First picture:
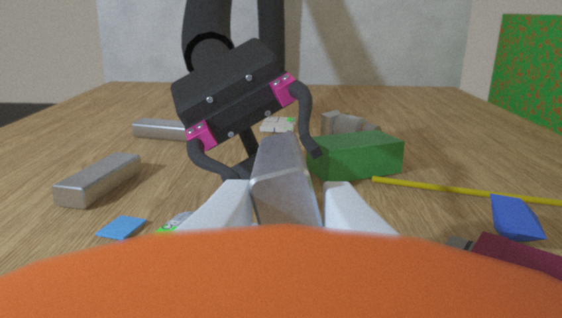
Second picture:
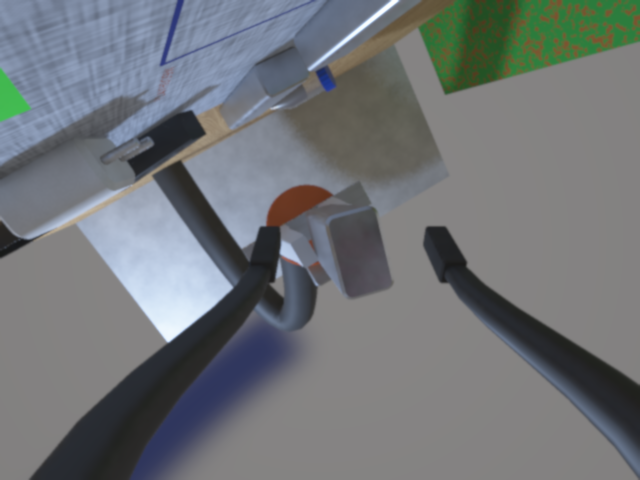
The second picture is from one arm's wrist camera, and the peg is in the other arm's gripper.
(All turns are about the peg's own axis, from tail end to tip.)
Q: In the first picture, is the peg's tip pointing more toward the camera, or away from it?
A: Away
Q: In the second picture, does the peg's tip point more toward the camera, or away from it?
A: Toward
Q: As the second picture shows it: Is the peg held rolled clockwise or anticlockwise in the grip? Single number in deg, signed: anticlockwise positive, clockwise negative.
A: -15
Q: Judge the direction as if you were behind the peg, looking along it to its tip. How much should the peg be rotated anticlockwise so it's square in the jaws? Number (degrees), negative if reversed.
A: -15
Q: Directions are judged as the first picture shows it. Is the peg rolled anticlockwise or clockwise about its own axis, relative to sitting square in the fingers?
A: Anticlockwise
